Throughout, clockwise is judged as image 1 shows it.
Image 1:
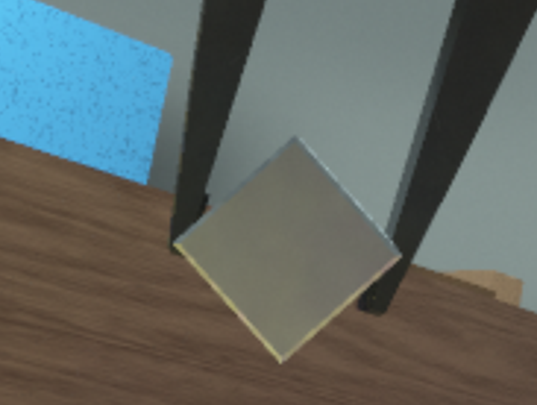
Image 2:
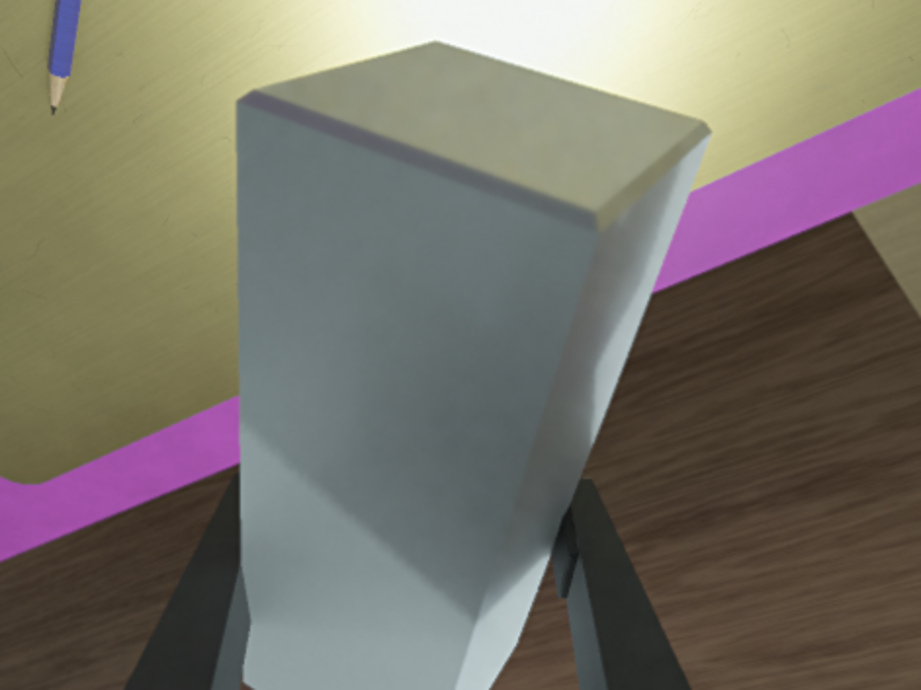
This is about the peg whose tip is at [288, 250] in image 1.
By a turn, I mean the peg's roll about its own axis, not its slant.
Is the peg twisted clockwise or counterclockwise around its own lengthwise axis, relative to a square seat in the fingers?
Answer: Clockwise
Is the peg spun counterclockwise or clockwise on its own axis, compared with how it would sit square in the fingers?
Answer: Clockwise
